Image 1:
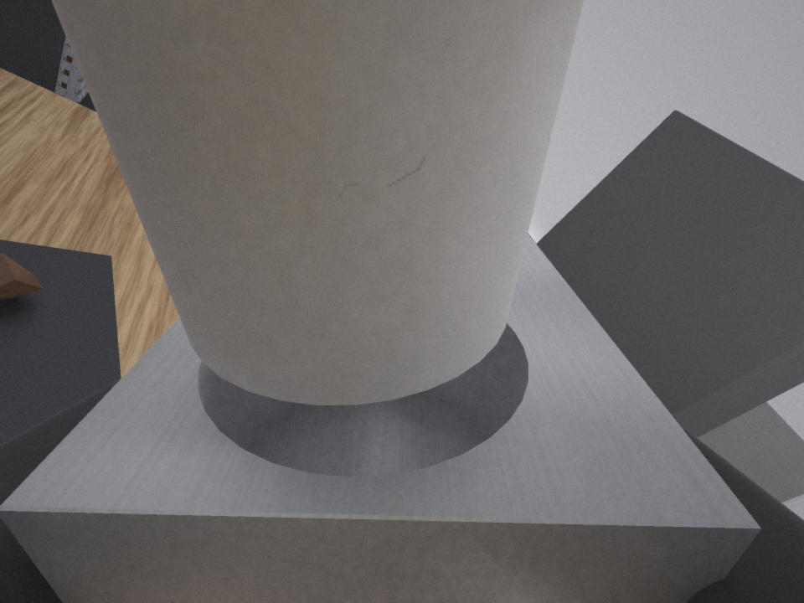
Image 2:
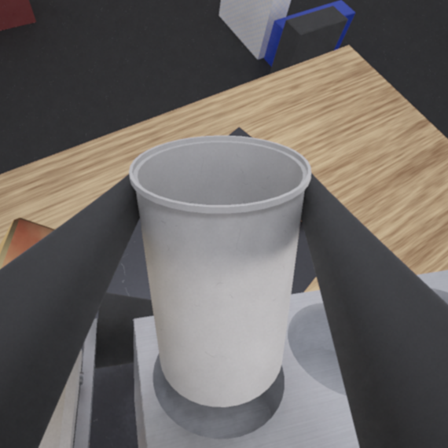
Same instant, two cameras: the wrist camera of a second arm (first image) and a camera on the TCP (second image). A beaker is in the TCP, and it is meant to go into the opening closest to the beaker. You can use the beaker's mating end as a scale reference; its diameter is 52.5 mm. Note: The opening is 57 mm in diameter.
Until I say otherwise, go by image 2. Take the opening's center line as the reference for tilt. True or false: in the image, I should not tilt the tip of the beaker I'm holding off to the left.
False

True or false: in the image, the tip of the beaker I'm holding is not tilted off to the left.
True

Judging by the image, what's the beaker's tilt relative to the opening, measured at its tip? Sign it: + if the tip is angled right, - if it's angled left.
4°

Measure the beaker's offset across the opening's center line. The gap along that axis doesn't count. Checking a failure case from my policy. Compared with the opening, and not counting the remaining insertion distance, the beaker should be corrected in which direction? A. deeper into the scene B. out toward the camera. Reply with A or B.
B

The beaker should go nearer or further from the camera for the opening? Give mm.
Nearer, 2.6 mm.
